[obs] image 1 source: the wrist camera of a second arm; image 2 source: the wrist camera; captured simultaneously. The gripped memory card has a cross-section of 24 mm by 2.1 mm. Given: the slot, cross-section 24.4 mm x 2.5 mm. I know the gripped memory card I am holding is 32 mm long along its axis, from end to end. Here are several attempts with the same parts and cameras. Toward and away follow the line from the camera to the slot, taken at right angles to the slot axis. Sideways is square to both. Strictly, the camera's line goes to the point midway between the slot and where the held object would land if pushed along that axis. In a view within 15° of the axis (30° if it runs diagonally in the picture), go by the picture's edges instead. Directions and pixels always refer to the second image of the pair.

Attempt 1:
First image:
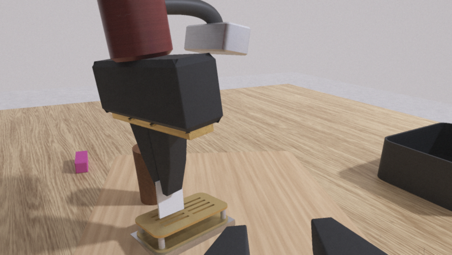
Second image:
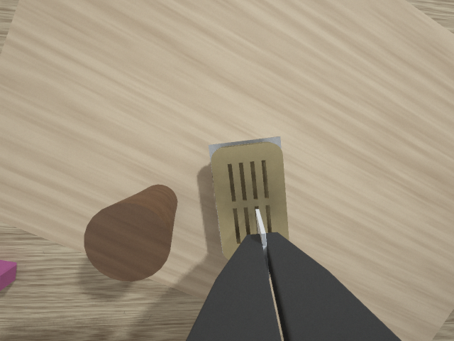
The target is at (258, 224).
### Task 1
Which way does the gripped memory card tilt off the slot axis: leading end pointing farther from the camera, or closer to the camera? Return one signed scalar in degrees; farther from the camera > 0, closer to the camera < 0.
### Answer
0
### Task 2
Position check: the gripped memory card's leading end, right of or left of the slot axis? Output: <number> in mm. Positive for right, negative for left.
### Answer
0.0
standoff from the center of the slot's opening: 4.3 mm

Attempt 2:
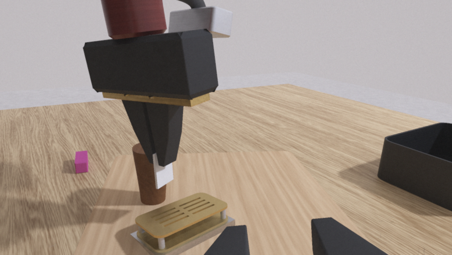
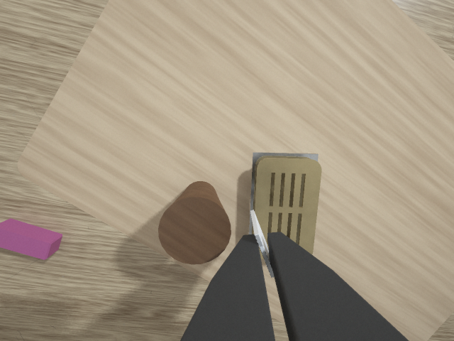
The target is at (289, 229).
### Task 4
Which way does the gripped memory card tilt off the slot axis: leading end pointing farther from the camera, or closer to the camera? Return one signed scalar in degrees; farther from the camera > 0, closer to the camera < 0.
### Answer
0
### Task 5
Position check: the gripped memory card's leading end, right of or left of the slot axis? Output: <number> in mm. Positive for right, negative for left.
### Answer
-18.4
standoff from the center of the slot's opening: 20.9 mm

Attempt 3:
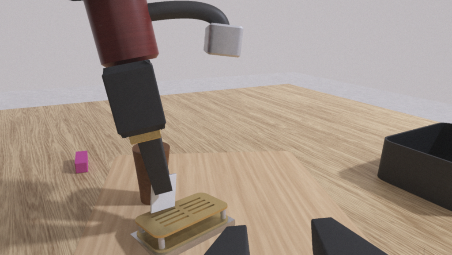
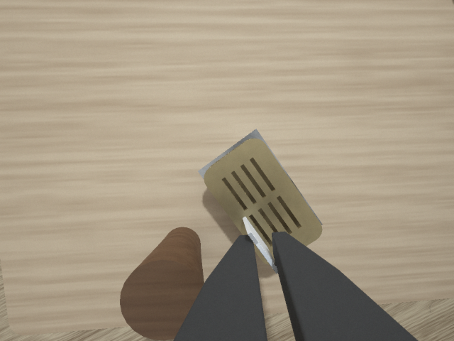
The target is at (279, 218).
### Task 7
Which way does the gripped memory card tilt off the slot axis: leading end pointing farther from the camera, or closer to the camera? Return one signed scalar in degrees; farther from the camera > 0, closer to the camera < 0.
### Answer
6
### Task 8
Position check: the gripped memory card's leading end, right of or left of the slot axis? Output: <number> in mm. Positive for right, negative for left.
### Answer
-17.6
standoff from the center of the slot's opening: 1.2 mm

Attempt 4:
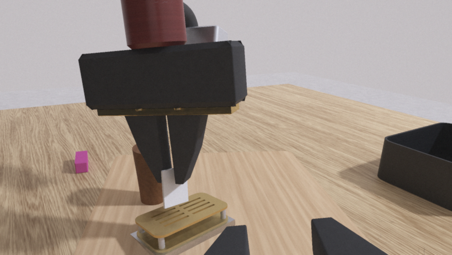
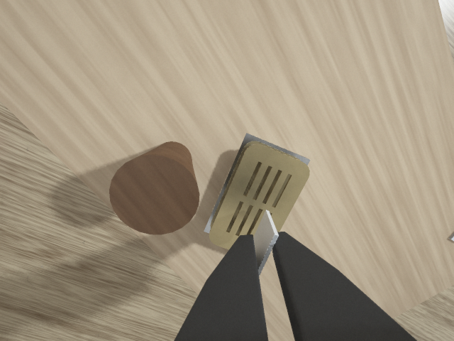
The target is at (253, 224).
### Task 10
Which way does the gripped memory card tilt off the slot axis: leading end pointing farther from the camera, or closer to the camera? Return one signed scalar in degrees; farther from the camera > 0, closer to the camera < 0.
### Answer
6
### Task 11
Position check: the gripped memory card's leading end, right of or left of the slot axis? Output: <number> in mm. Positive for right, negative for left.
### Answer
3.4
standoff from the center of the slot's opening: 10.8 mm
